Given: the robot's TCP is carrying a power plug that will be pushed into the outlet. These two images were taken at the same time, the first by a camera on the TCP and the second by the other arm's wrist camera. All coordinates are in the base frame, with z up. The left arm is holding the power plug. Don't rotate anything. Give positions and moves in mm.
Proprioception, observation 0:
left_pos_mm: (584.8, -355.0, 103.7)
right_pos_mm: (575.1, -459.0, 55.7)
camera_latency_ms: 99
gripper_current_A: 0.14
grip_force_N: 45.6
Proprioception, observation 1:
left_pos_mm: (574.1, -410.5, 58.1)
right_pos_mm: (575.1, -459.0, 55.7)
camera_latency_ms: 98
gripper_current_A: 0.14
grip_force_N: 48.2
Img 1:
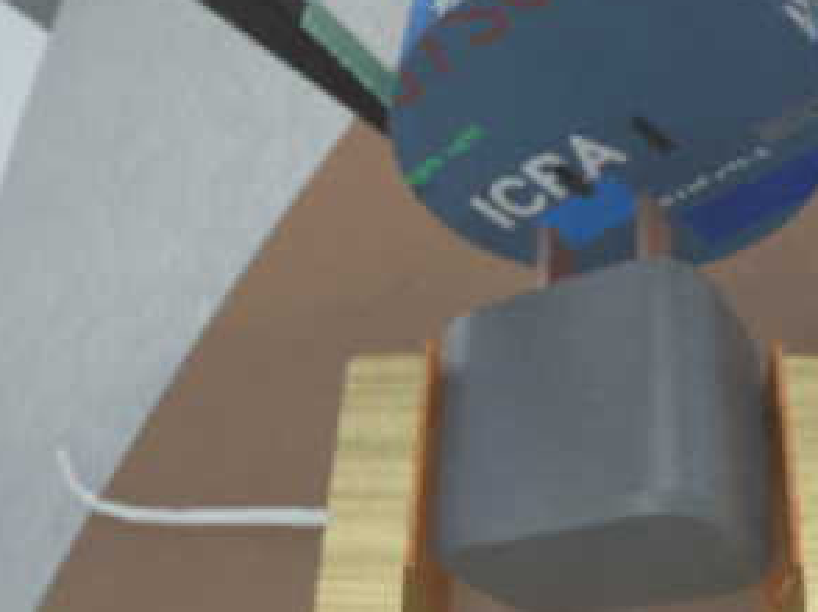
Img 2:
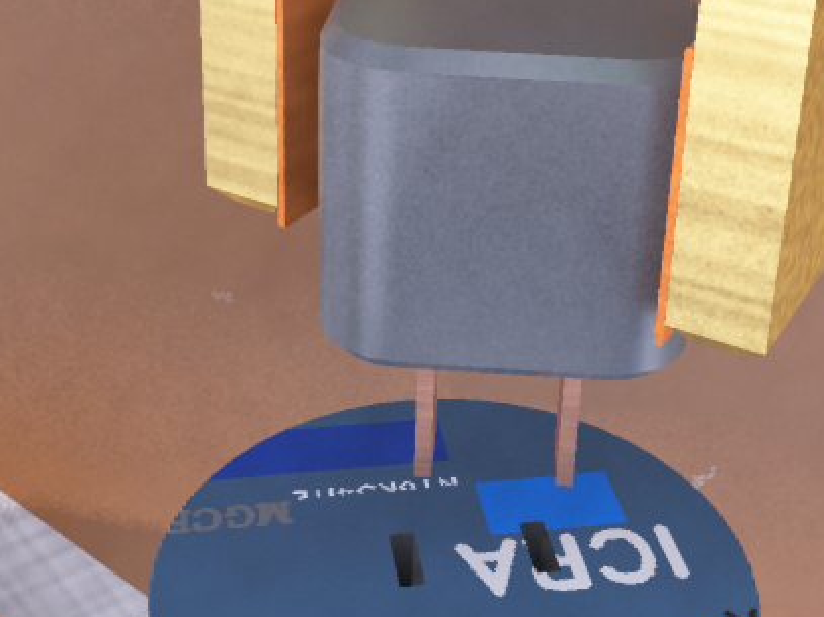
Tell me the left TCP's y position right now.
-410.5 mm
